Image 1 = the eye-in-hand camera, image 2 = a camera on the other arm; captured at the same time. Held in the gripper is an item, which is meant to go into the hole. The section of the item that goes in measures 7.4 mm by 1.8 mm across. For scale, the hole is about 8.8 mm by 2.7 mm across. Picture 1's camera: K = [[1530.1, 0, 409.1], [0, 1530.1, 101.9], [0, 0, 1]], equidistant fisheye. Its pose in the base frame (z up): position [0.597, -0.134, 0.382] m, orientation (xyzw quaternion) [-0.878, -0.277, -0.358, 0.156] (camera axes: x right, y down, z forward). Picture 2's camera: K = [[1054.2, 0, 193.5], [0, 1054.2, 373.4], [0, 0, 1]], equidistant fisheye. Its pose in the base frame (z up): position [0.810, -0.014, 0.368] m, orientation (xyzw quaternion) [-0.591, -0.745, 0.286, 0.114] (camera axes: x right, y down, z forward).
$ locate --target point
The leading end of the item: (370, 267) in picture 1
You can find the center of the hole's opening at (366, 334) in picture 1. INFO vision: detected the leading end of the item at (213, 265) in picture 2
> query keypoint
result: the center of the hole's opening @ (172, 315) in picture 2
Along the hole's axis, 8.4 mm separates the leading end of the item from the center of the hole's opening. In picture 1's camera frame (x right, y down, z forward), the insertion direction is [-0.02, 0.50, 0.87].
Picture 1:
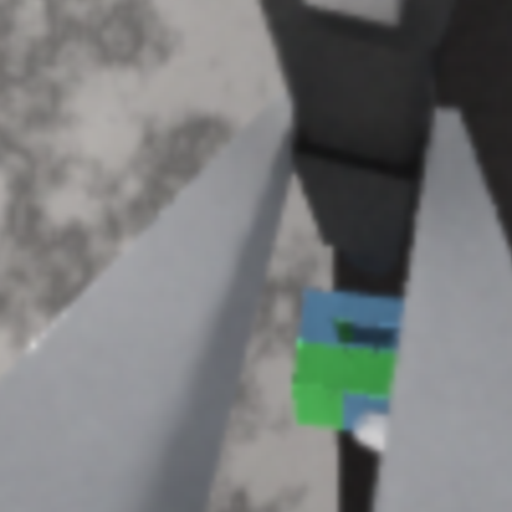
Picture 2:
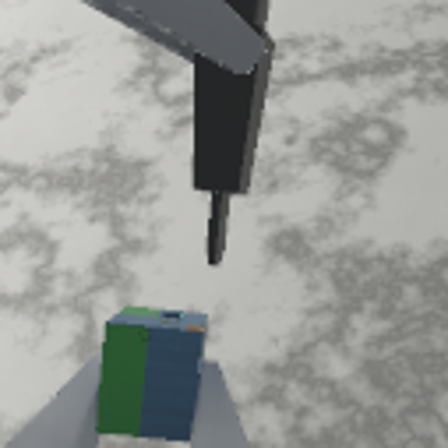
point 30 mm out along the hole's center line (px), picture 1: (365, 236)
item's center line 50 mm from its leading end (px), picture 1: (361, 59)
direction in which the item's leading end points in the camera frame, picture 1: [0.00, 0.50, 0.86]
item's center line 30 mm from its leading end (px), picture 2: (232, 77)
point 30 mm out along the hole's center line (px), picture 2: (190, 125)
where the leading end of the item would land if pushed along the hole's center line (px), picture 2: (208, 318)
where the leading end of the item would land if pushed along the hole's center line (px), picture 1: (370, 293)
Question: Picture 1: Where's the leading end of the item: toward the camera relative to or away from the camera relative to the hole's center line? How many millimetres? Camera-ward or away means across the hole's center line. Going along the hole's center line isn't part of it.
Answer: away, 5.8 mm
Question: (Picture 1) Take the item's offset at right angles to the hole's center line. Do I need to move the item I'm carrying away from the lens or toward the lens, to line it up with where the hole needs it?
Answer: I need to move it toward the lens.
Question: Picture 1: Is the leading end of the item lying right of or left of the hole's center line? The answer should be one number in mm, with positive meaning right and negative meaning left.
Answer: 0.6
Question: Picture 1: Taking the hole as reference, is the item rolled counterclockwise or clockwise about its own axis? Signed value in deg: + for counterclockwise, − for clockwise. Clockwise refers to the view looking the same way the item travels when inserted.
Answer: -10
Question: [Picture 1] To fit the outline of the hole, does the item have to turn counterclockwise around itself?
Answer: yes
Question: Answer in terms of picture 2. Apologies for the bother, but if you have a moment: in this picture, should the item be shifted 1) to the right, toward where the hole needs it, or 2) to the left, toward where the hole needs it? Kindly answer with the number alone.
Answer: 2
